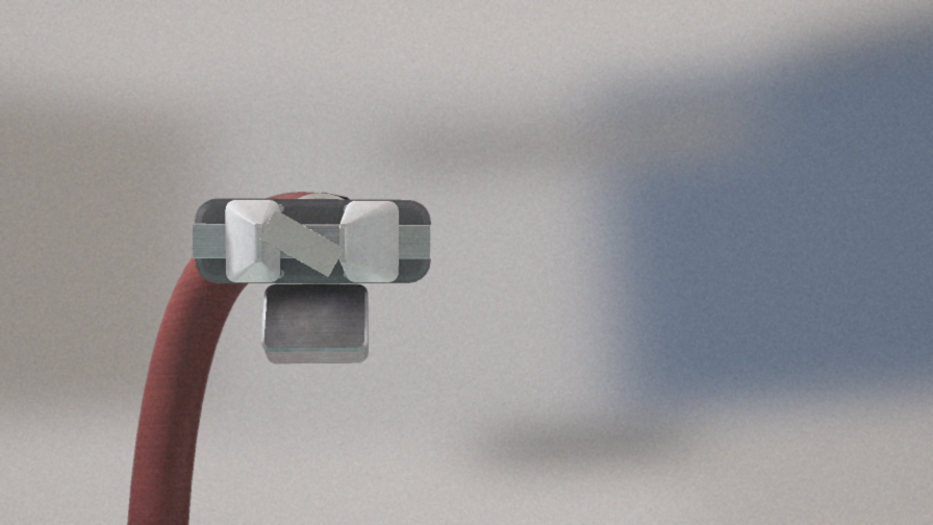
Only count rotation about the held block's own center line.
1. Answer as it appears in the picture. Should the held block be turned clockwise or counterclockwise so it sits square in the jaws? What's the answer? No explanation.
Counterclockwise

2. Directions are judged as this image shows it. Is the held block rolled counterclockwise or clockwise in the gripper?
Clockwise
